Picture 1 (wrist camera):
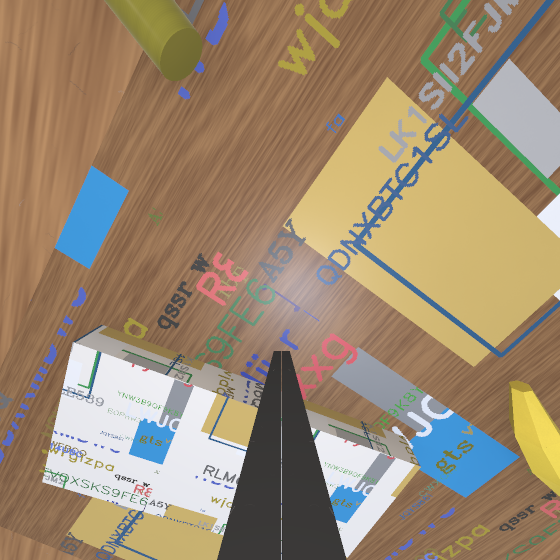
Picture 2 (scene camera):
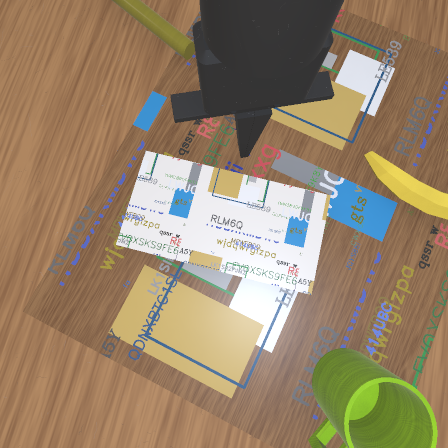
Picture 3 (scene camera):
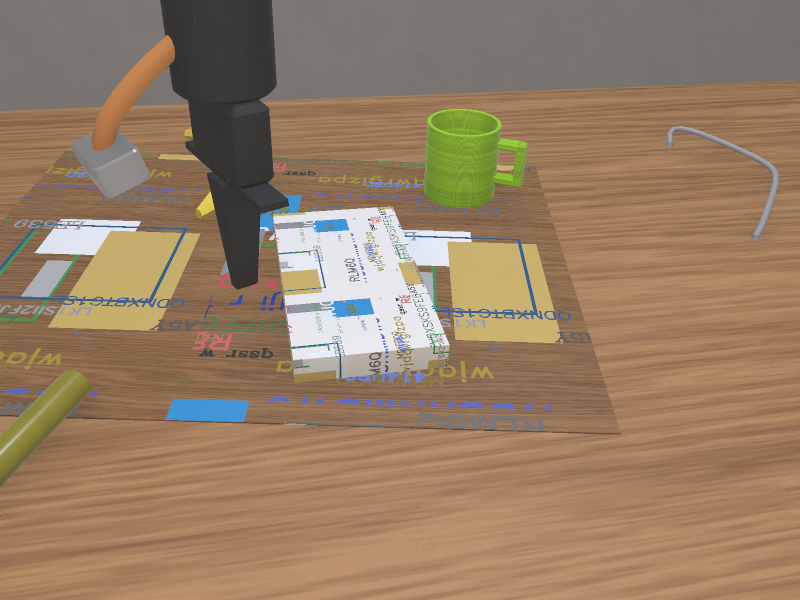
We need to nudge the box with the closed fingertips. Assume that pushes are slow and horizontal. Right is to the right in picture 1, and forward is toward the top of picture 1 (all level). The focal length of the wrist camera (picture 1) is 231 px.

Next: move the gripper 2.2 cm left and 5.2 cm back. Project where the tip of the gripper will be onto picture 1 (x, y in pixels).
(245, 436)

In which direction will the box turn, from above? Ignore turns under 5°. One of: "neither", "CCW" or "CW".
neither
